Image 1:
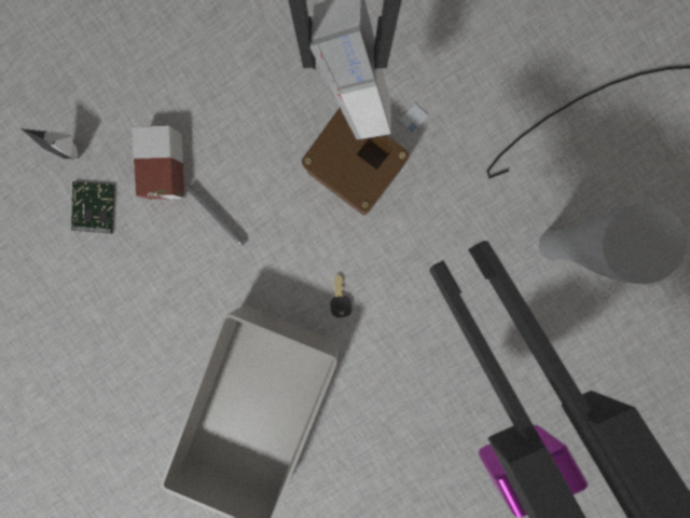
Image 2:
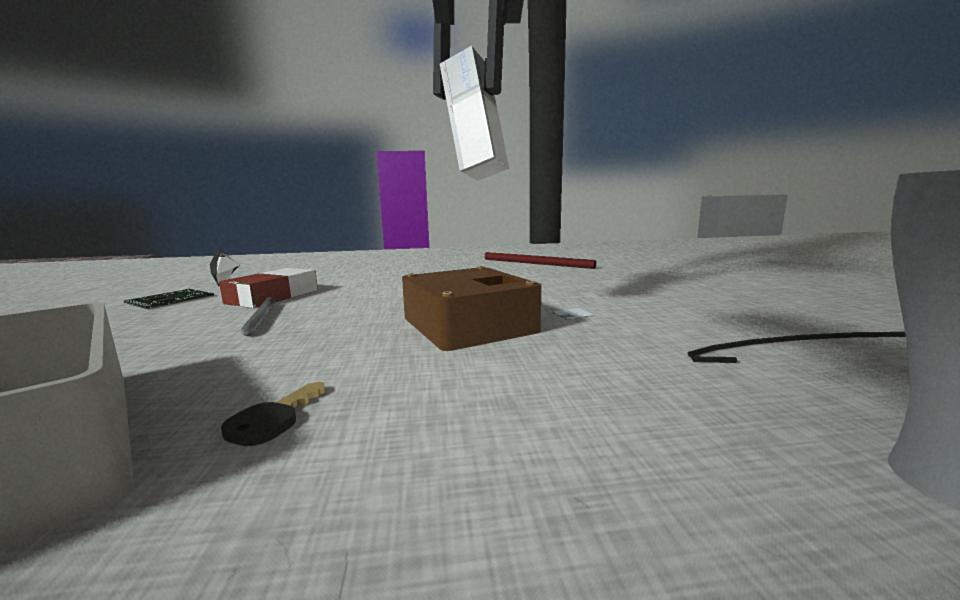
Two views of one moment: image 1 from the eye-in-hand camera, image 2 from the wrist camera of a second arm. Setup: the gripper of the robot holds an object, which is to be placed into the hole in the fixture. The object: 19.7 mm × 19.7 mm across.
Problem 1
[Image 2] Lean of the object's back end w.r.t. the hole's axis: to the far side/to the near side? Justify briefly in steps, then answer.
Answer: If it were straight, the object would be seen about 94° from end-on
It's seen about 113° from end-on
Its back end leans 113 - 94 = 19° to the far side, so its tip points to the near side
So: far side

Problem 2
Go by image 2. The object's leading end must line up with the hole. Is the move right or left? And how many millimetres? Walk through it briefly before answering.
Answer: Tip at (485, 169), hole at (495, 280)
Gap along the axis ≈ 59.3 mm
Pushed straight in, it lands at (486, 280)
Its miss has a component of 9.0 px left
Scale that way ≈ 1.78 px/mm
Offset = 9.0 / 1.78 = 5.1 mm
So: 5.1 mm right

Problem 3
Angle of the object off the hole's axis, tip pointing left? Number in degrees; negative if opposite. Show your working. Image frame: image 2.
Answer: Tip at (485, 169)
50 mm back along its center line: (468, 82)
If it were straight, that would be at (483, 64)
The difference has a component of 16.7 px left
At about 1.93 px/mm, that's 16.7 / 1.93 = 8.7 mm
Its back end leans asin(8.7 / 50) = 10° that way, so its tip points right
So: -10
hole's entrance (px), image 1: (374, 151)
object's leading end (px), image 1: (373, 121)
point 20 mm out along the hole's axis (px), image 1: (376, 142)
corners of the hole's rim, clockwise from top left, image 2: (471, 279), (502, 275), (521, 281), (488, 285)
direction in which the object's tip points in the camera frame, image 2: [0.18, 0.98, -0.11]
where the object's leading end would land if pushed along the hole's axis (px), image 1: (368, 154)
